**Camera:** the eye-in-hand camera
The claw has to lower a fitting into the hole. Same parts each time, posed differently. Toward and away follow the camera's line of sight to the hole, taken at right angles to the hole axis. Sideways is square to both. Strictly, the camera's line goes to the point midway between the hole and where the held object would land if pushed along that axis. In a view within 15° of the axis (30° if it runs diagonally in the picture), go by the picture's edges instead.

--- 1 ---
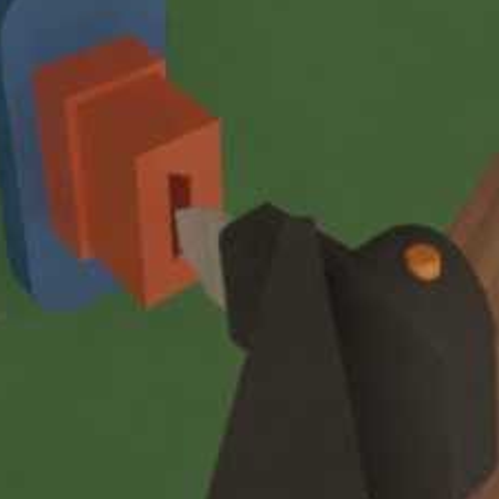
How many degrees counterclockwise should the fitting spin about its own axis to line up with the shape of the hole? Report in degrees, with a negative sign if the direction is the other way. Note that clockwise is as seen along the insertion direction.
0
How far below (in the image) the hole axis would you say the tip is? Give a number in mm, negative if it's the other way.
1.7
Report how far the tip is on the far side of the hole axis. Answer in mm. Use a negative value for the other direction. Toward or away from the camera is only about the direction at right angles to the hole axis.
-1.2
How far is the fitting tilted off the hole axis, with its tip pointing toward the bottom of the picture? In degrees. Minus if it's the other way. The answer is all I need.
7
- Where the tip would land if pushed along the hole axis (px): (172, 219)
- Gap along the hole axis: 2.6 mm

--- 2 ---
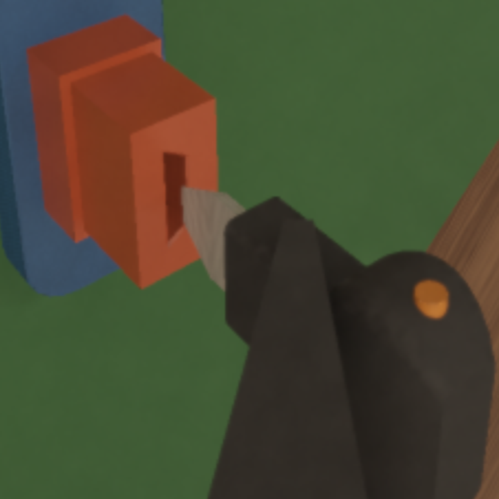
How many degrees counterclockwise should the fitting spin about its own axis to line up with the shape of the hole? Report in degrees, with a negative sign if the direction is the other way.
0
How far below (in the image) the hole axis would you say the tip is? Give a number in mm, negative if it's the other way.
0.0
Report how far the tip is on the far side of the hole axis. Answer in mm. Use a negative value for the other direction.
0.0
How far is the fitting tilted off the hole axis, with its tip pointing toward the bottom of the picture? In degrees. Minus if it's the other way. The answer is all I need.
0
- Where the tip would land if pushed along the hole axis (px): (177, 194)
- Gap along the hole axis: 2.7 mm

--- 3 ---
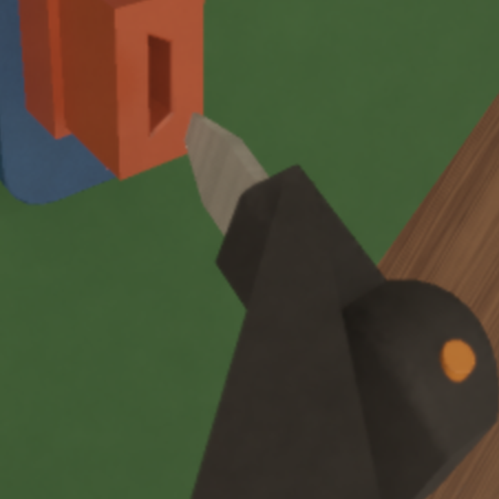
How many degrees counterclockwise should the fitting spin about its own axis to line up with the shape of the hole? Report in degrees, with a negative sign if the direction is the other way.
-2
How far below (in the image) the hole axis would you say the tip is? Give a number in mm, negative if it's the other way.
2.3
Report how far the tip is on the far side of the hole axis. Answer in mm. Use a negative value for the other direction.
2.4
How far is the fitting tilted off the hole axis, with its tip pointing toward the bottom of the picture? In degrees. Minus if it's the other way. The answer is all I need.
-13
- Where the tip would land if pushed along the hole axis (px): (160, 99)
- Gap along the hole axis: 9.8 mm

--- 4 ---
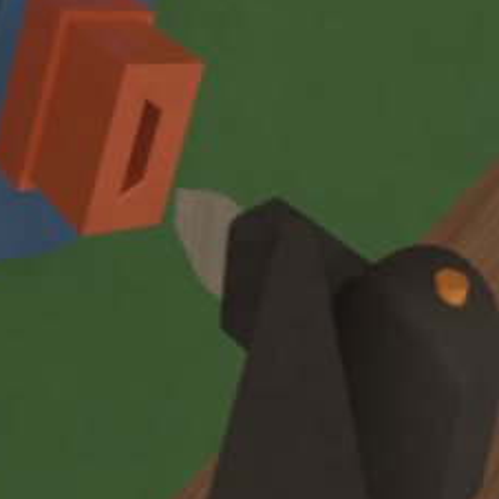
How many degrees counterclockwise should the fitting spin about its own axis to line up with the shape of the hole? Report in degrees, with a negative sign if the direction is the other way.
-13
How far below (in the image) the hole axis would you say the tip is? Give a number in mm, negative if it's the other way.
3.5
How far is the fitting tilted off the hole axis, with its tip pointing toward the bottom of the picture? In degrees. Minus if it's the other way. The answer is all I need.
2
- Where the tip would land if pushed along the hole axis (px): (138, 169)
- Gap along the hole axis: 13.3 mm

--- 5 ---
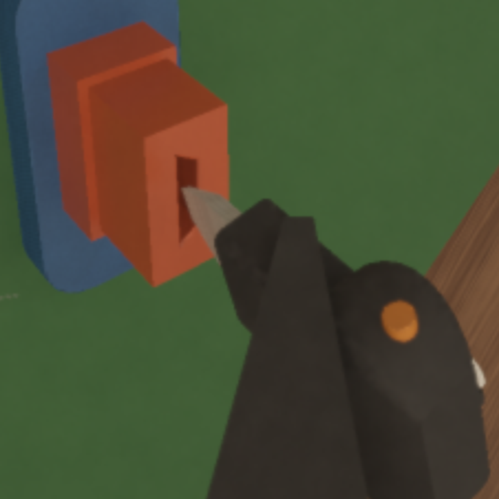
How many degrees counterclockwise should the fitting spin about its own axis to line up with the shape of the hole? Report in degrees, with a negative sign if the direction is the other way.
-13
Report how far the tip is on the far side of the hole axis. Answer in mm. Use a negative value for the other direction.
-5.6
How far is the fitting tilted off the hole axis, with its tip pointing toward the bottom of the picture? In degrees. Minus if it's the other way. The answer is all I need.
0
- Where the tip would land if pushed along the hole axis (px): (172, 184)
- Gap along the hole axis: 5.8 mm

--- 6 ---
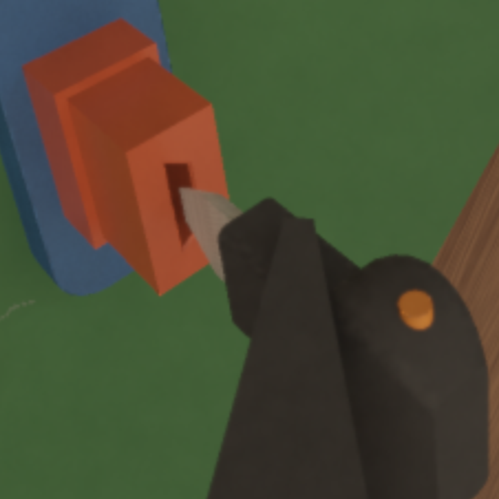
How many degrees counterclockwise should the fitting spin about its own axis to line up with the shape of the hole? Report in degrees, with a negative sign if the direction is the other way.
0
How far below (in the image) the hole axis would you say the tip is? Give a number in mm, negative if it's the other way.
-0.1
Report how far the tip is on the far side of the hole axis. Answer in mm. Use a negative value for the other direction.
0.0
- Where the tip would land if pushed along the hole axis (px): (185, 201)
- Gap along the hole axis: 0.2 mm

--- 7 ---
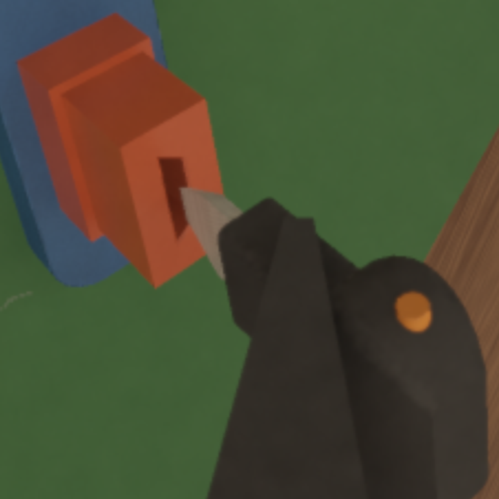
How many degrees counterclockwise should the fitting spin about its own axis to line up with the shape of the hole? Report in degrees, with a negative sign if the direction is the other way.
0
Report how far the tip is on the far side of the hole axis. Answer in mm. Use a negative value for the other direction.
0.2
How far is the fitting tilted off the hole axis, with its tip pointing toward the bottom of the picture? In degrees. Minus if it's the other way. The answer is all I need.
0
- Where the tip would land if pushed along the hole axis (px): (180, 195)
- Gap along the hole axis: 2.0 mm

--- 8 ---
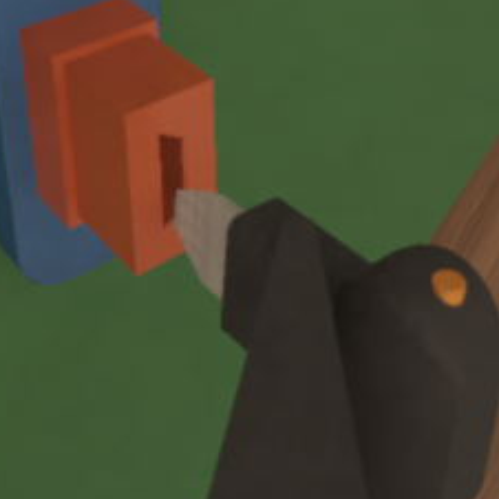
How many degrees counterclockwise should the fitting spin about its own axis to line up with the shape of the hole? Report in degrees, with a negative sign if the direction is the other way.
6
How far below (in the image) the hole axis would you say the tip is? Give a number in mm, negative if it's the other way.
2.9
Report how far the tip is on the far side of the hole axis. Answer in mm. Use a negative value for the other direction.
5.2
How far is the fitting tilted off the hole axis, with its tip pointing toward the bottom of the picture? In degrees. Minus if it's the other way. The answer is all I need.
2
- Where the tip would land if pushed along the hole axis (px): (177, 205)
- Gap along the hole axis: 0.4 mm
